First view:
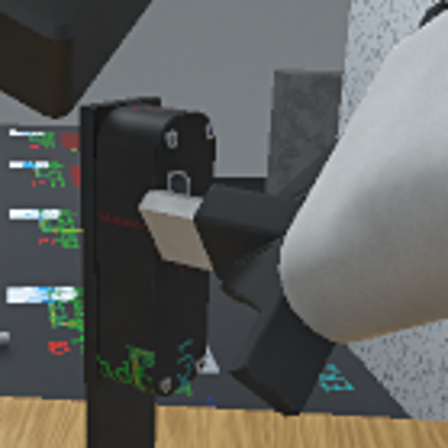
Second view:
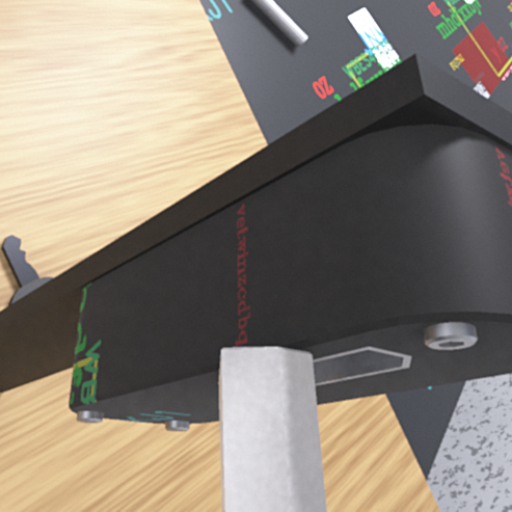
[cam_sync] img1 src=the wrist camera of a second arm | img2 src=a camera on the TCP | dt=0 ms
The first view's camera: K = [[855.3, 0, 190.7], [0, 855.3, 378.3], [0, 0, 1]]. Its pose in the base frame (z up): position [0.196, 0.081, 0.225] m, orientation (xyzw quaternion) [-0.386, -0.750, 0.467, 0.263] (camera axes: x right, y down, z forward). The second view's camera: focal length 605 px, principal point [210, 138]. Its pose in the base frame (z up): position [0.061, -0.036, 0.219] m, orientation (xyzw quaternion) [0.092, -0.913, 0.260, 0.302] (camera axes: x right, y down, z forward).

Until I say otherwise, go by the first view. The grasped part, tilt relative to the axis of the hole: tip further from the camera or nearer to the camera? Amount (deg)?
nearer, 2.6 degrees

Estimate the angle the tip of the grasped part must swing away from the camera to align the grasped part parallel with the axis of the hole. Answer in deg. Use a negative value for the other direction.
2.6

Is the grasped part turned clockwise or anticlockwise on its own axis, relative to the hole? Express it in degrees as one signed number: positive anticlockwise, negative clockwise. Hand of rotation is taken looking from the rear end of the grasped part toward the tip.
36.7

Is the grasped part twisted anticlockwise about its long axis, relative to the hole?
yes

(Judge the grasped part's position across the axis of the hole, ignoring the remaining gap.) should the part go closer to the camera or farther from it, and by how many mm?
farther from the camera, 9.1 mm

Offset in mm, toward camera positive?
9.1 mm
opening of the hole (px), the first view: [178, 212]
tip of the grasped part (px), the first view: [158, 221]
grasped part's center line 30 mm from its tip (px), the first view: [258, 242]
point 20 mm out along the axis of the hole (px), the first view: [240, 225]
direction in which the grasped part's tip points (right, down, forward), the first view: [-0.85, -0.26, 0.46]
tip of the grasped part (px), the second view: [261, 365]
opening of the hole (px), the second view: [325, 371]
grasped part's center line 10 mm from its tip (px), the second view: [266, 468]
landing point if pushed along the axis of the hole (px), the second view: [260, 360]
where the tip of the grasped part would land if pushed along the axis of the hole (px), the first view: [157, 220]
